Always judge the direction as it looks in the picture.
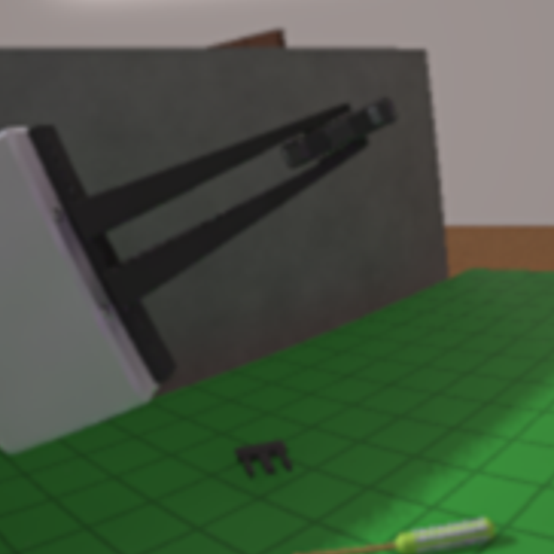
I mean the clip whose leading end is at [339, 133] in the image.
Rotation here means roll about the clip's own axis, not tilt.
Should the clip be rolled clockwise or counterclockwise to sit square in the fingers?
counterclockwise

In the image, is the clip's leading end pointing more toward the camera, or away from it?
toward

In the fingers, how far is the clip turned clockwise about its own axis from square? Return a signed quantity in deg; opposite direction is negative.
2.1
